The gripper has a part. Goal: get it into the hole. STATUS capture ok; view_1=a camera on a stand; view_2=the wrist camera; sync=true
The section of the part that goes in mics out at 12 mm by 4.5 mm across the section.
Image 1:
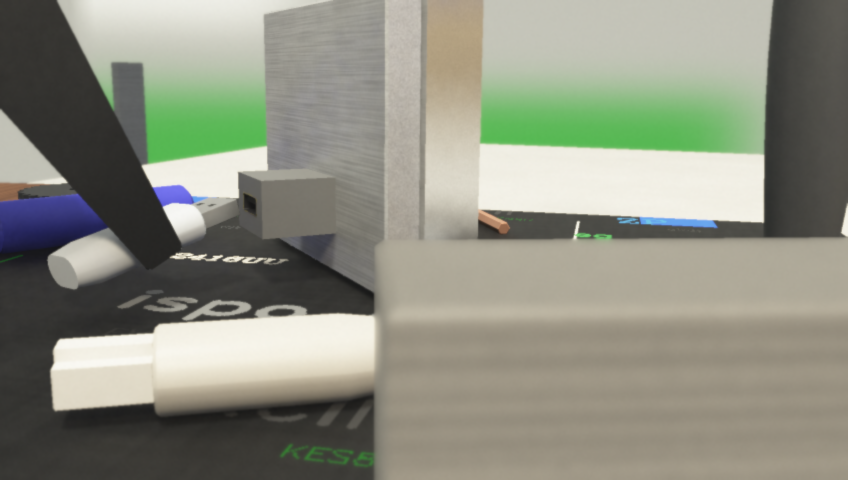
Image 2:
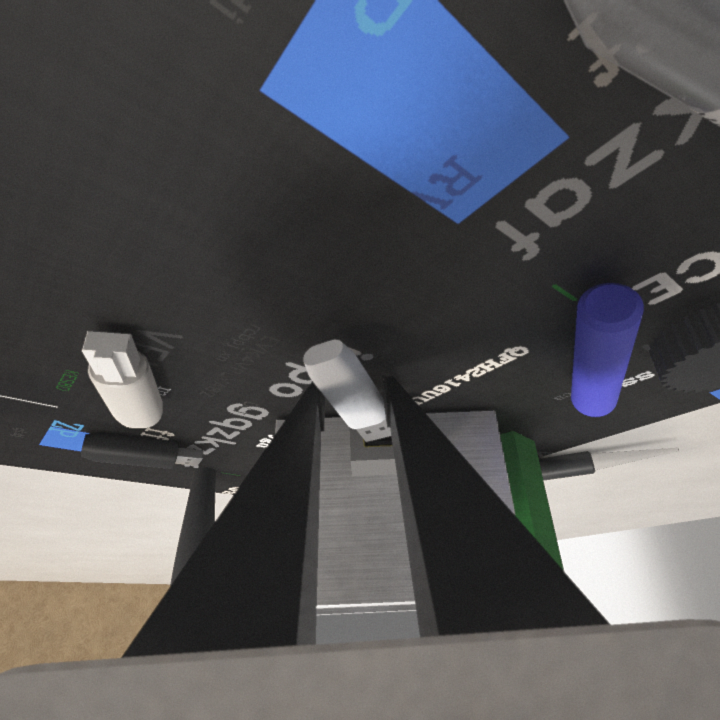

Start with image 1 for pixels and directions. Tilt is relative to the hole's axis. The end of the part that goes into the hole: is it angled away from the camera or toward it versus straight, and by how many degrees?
Away from the camera, 20°
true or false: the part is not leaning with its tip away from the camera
false
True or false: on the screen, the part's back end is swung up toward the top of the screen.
False
